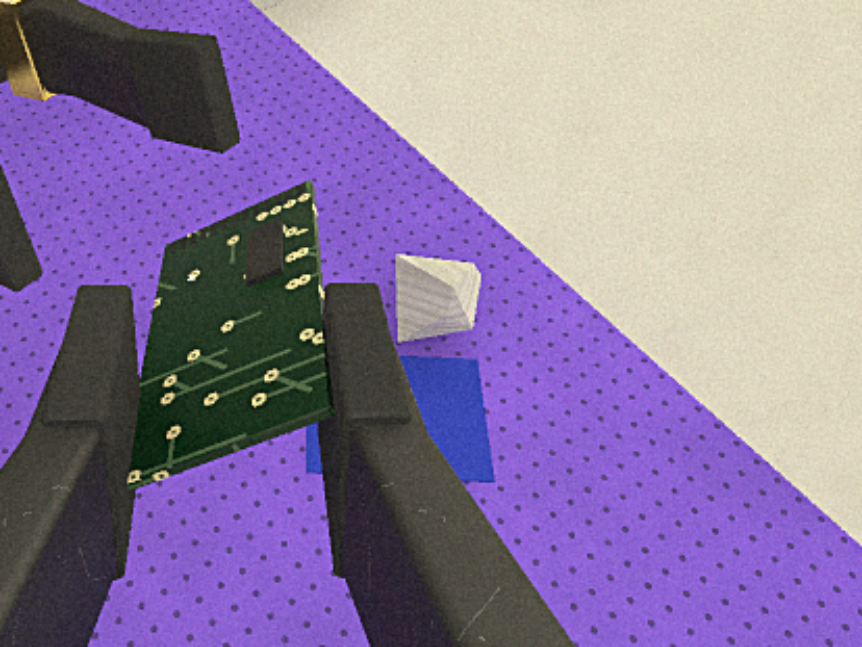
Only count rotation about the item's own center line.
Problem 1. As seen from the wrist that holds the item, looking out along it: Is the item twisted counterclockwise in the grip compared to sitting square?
Yes
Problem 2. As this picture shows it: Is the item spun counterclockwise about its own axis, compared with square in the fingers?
Yes
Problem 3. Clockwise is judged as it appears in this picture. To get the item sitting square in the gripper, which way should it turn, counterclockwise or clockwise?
Clockwise
